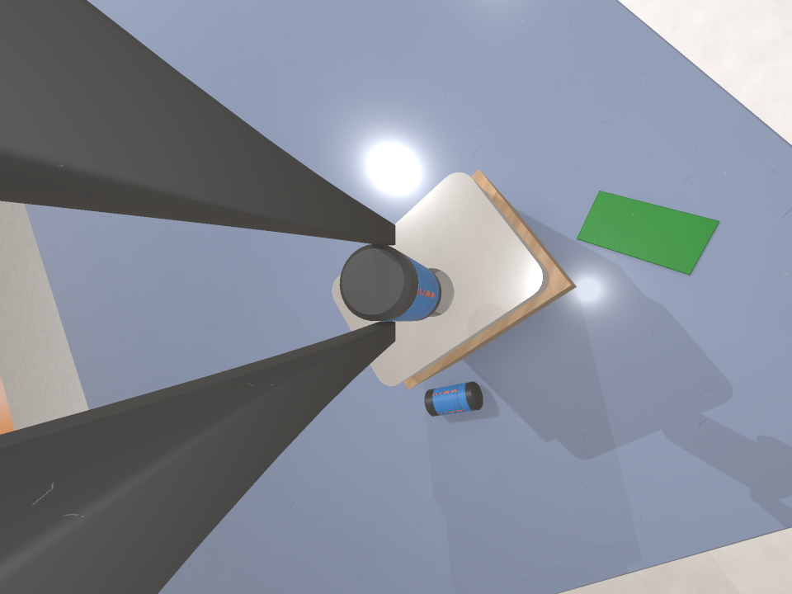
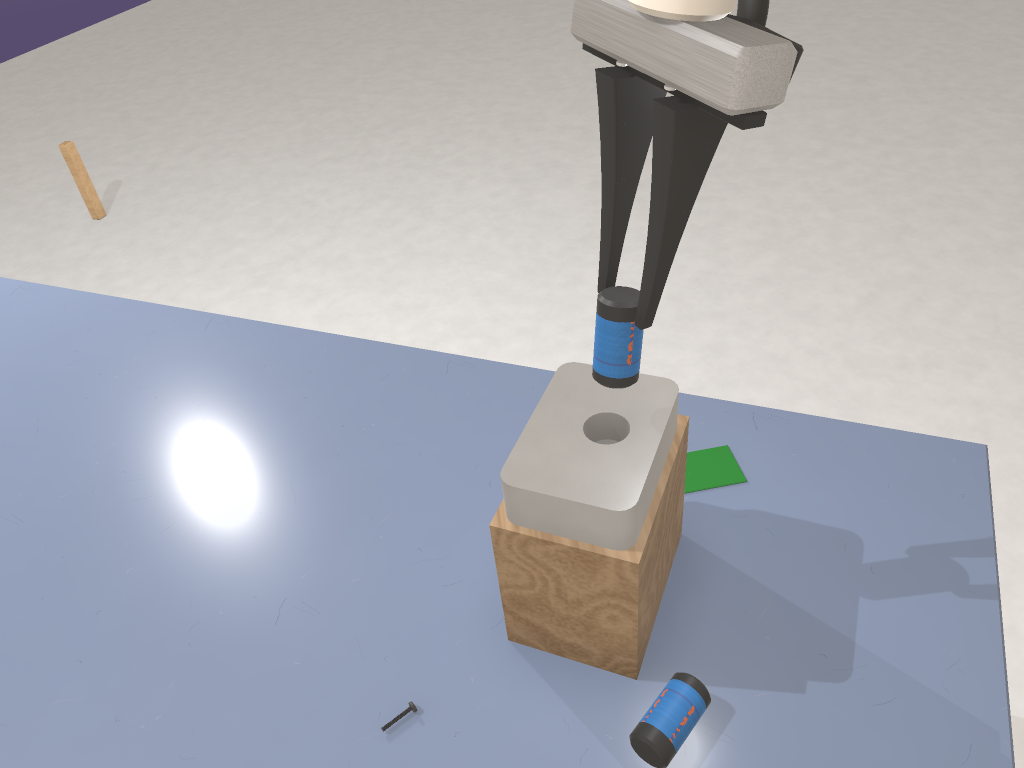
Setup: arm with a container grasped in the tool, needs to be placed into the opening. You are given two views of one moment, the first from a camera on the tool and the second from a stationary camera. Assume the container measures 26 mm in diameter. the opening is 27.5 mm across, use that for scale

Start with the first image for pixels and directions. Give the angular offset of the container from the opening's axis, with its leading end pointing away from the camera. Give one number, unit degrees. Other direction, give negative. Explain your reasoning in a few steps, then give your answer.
Leading end at (415, 293)
50 mm back along its center line: (373, 281)
If it were straight, that would be at (351, 294)
The difference has a component of 21.1 px closer to the camera
At about 2.46 px/mm, that's 21.1 / 2.46 = 8.6 mm
Its rear end leans asin(8.6 / 50) = 10° that way, so its leading end points farther from the camera
Final answer: +10
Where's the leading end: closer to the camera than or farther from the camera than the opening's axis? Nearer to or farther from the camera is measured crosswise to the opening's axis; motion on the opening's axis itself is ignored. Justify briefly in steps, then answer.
The first image: leading end at (415, 293), opening at (430, 292)
The second image: leading end at (615, 378), opening at (606, 428)
Let g be the gap along the axis, d the offset away from the first image's camera, and s the offset downward in the first image
s ≈ 0.3 mm
In the first image it looks 7.3 mm out along the axis: 0.39 g + 0.92 d = 7.3
In the second image it looks 27.6 mm out along the axis: 0.73 g - 0.42 d - 0.54 s = 27.6
Solving: g = 34.2 mm, d = -6.6 mm
Final answer: Closer
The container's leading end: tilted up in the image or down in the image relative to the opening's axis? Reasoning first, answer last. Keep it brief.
Leading end at (415, 293)
50 mm back along its center line: (373, 281)
If it were straight, that would be at (351, 294)
The difference has a component of 12.2 px up in the image
At about 2.96 px/mm, that's 12.2 / 2.96 = 4.1 mm
Its rear end leans asin(4.1 / 50) = 5° that way, so its leading end points down in the image
Final answer: Down
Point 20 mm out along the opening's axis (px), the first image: (415, 292)
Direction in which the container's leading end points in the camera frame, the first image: [0.32, 0.07, 0.94]
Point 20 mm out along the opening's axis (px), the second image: (605, 402)
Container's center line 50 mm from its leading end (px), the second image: (621, 297)
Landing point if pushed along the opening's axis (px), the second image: (615, 423)
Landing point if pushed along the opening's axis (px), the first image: (441, 292)
